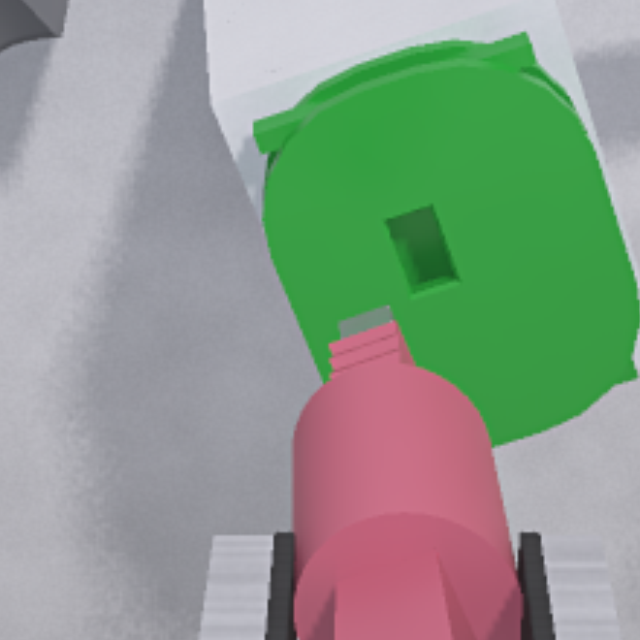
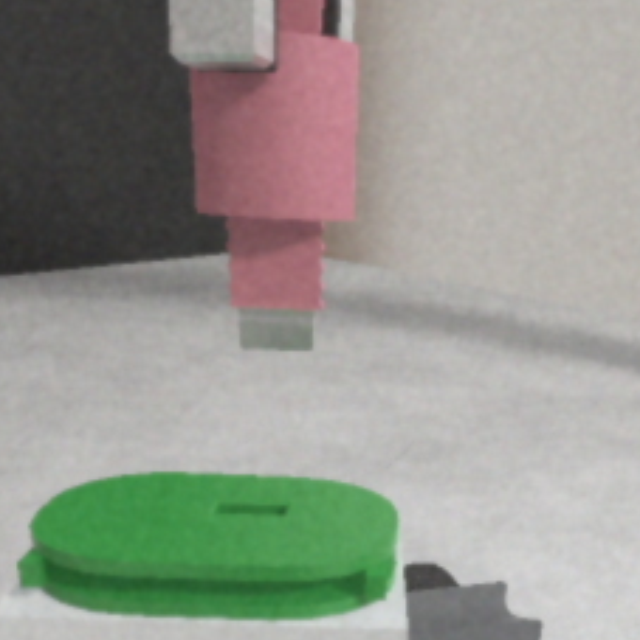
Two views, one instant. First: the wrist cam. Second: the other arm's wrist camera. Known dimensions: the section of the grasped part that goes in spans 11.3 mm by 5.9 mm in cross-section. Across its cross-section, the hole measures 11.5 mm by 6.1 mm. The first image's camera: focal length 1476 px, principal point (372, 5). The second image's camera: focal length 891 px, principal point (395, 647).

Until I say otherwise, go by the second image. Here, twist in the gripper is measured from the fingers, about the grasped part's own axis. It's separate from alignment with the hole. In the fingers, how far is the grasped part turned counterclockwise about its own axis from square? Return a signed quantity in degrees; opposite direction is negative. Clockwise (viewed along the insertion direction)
20
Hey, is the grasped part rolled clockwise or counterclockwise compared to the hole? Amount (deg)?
Counterclockwise, 2°
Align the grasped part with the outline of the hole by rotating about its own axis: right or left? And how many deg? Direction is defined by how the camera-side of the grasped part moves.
Left, 2°
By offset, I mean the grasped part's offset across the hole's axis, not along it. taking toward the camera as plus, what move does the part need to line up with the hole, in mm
+5.2 mm
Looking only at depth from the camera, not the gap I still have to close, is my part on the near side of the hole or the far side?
It's on the far side.
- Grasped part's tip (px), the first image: (381, 350)
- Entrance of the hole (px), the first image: (421, 253)
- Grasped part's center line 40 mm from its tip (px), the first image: (409, 613)
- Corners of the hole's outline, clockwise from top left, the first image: (384, 223), (430, 208), (456, 282), (412, 296)
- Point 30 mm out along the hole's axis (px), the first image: (445, 393)
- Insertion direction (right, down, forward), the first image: [-0.06, -0.36, 0.93]
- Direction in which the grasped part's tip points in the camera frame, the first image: [-0.06, -0.36, 0.93]
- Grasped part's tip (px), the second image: (277, 347)
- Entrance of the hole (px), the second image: (250, 507)
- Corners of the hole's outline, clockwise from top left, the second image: (218, 500), (287, 502), (283, 514), (212, 511)
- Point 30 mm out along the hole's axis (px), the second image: (244, 315)
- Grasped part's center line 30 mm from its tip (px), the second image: (275, 128)
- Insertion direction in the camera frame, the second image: [-0.05, 0.89, 0.46]
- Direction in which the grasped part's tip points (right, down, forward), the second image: [-0.05, 0.89, 0.46]
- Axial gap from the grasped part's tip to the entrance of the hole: 24.7 mm
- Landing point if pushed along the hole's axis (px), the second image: (279, 497)
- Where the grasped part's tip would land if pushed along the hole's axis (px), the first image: (369, 239)
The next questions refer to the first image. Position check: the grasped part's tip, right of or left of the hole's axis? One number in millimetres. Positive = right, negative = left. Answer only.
-6.4
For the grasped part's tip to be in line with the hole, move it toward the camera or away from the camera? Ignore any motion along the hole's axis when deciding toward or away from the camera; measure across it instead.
Away
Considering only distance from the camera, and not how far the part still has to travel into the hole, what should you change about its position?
Move it farther from the camera
